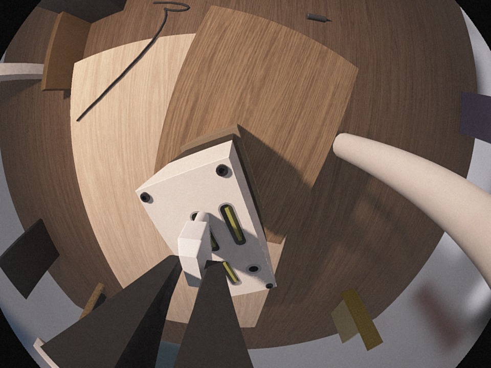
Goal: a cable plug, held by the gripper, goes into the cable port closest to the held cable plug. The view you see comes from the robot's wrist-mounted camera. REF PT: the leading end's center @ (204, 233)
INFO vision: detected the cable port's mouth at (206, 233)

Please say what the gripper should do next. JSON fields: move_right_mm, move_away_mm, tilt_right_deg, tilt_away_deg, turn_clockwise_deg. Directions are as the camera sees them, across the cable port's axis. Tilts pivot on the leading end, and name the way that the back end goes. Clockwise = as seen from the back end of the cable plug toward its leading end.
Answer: {"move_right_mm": 0.8, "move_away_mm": 1.6, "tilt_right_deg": 3, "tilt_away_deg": -1, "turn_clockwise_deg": -20}

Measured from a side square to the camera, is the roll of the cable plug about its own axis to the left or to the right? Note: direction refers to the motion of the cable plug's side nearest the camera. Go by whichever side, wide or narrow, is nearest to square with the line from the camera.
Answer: left

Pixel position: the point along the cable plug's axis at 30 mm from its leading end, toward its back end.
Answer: (192, 271)

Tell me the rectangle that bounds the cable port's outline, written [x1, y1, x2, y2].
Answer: [189, 211, 221, 252]

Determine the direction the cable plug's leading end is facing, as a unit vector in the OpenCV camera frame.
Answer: [0.00, -0.38, 0.92]

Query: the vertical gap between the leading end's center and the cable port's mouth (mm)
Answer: 1.6 mm

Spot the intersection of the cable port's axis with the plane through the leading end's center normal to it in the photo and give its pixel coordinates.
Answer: (205, 235)

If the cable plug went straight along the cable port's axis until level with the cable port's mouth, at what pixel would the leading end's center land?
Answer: (205, 231)

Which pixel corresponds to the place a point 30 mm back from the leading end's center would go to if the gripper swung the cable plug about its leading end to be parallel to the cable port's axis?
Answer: (196, 272)
